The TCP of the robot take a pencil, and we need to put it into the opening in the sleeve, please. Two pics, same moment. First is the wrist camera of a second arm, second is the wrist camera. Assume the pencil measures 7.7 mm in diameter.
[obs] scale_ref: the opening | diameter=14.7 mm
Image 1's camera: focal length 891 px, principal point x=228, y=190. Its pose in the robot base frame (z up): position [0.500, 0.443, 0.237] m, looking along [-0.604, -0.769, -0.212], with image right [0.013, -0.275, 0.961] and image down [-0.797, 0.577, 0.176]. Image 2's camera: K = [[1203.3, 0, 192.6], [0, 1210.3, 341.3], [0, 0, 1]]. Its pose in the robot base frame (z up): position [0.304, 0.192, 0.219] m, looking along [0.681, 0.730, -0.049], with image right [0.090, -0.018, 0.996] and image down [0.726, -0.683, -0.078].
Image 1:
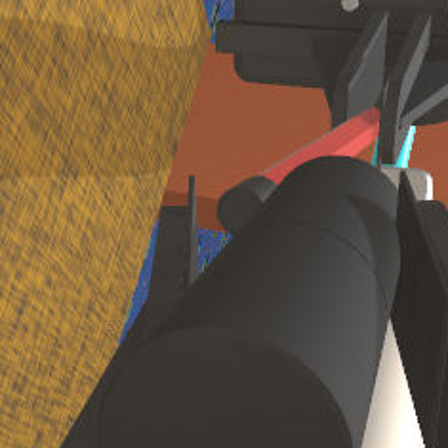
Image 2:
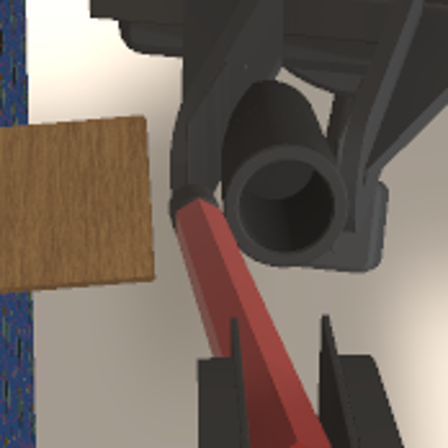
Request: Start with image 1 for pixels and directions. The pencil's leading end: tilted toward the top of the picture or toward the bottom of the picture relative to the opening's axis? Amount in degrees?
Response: Up, 0.6°

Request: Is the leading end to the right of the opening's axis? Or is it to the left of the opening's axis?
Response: Left

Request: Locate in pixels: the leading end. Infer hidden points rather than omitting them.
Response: x=238, y=214

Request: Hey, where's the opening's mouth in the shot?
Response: x=337, y=222

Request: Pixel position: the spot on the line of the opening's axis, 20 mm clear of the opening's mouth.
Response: x=353, y=190

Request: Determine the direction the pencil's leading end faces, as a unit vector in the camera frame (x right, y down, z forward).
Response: [-0.35, 0.21, -0.91]

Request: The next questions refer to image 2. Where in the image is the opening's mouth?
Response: x=285, y=207

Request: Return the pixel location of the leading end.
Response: x=192, y=206

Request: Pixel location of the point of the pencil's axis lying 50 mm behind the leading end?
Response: x=231, y=309

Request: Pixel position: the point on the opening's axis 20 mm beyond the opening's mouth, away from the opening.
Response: x=292, y=243

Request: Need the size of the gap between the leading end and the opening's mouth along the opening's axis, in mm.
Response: 0.5 mm

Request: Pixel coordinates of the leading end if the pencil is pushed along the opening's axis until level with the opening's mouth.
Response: x=192, y=205

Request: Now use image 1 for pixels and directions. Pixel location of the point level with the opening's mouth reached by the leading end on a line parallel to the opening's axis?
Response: x=237, y=214

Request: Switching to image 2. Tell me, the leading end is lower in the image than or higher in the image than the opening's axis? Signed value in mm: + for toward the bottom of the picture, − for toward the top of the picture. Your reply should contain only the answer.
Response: -0.3

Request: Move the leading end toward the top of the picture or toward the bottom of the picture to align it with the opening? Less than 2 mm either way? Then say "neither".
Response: neither
